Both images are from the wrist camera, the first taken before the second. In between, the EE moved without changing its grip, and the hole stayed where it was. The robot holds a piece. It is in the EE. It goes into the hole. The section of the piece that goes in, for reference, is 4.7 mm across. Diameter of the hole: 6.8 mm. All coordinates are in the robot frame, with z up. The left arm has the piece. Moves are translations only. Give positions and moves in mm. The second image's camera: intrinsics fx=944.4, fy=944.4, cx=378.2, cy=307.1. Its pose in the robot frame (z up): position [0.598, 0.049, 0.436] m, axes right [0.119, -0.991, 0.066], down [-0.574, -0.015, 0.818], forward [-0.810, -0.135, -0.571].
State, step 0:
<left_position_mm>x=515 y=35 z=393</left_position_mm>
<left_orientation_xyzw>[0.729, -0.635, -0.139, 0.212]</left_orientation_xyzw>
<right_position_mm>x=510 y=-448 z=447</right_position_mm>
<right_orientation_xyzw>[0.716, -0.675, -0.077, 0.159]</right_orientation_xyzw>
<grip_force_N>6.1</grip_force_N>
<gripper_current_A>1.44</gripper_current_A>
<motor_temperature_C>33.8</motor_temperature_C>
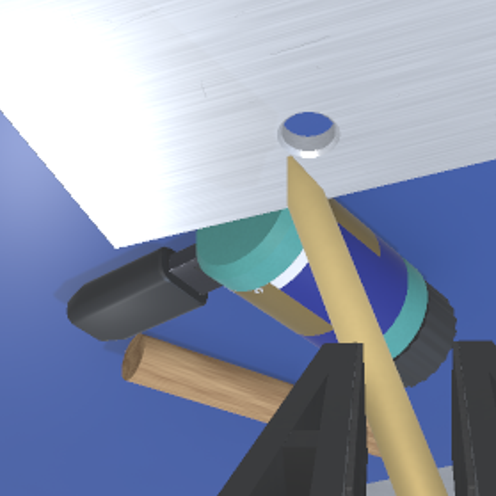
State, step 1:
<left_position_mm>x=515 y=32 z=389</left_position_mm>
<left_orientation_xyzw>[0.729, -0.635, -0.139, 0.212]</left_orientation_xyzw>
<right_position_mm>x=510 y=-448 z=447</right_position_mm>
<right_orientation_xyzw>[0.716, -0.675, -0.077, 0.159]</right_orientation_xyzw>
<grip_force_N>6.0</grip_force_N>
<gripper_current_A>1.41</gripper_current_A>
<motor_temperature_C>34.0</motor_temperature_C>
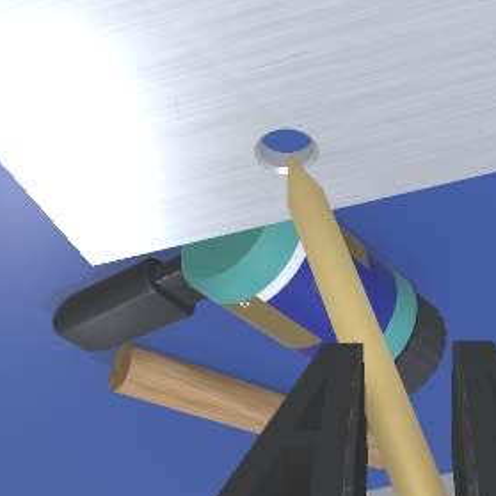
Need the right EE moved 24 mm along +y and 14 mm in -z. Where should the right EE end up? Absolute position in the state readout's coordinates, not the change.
x=510 y=-424 z=433
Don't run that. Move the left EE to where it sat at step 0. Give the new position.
x=515 y=35 z=393
